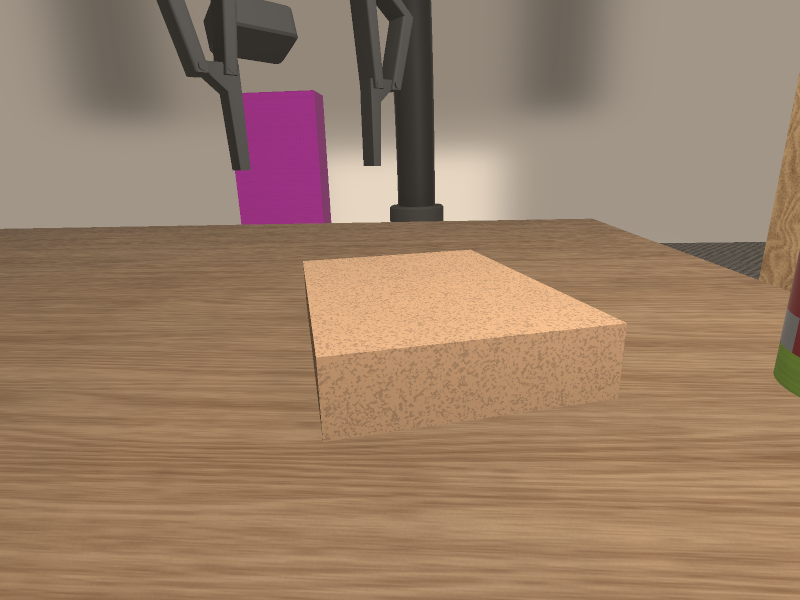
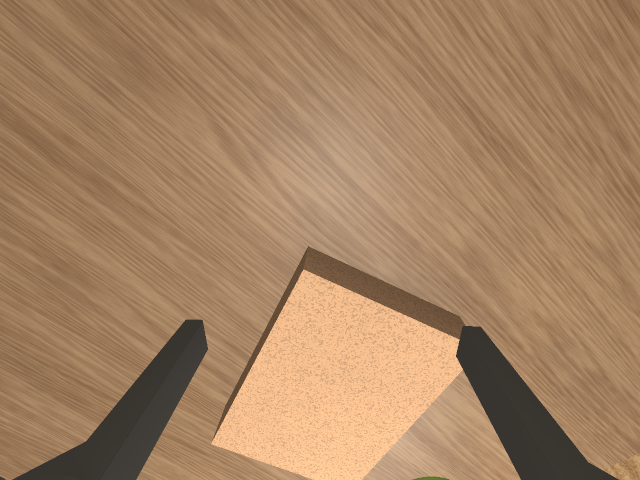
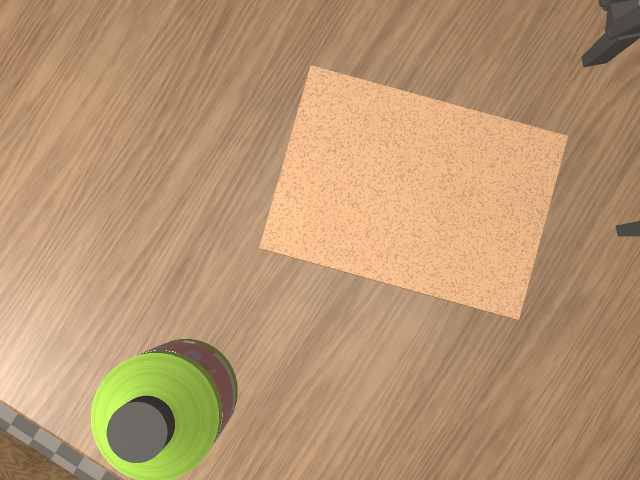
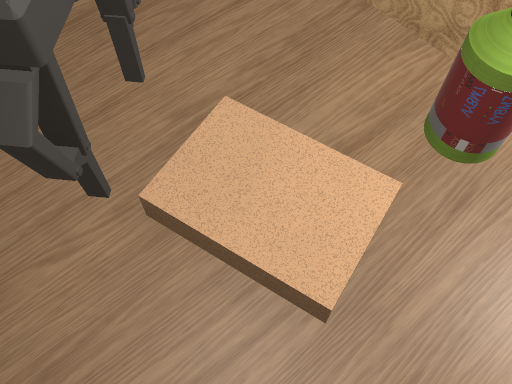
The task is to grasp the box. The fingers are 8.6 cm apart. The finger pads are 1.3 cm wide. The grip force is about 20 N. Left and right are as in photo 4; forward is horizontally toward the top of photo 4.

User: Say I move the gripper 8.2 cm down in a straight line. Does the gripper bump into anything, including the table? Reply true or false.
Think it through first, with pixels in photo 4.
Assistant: Path of the gripper's tip: [118, 131] to [143, 194]
Height above the table: 8.8 cm to 0.7 cm
Nothing is in the way.
Answer: false
